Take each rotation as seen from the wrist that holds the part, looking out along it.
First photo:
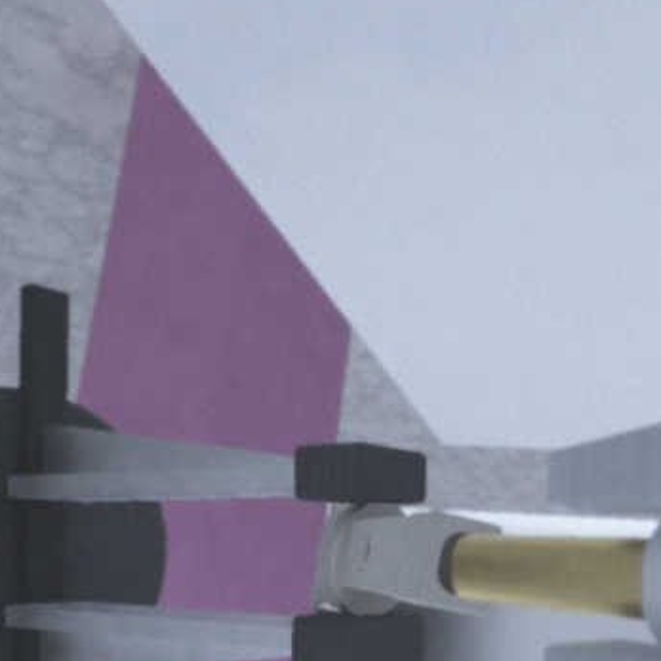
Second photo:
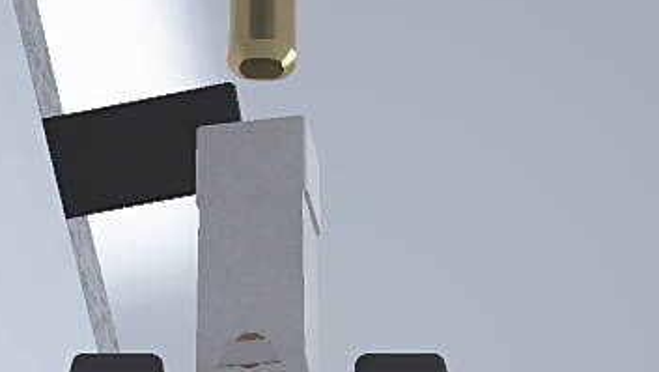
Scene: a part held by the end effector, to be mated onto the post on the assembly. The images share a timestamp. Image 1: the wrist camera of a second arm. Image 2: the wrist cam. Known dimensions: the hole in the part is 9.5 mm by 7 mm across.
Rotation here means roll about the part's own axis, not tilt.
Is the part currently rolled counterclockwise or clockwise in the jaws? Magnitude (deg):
Counterclockwise, 11 deg

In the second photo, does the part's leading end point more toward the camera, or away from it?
Away

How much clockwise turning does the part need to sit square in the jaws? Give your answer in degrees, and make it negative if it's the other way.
11
